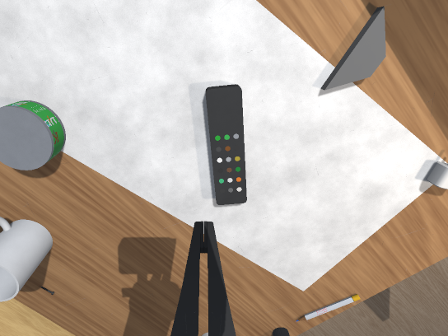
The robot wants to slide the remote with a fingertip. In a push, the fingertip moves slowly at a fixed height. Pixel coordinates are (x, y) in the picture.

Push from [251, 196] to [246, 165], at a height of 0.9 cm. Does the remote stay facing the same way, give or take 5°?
Yes.
